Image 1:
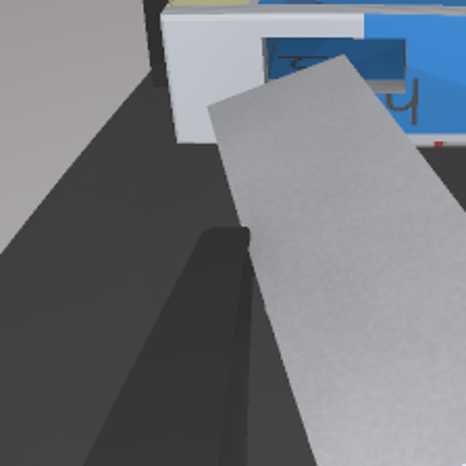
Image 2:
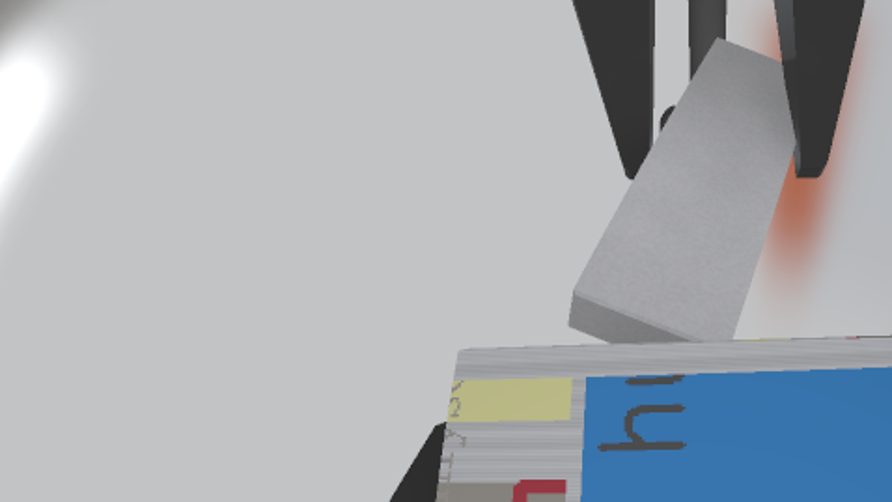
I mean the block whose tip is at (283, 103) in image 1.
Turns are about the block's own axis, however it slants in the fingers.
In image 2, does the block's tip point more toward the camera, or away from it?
toward

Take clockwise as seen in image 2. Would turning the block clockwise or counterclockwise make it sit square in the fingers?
counterclockwise

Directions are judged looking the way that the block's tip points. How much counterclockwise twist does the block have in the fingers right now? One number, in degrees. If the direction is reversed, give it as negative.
15

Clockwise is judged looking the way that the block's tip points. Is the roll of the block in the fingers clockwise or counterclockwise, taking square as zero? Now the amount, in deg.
15° counterclockwise
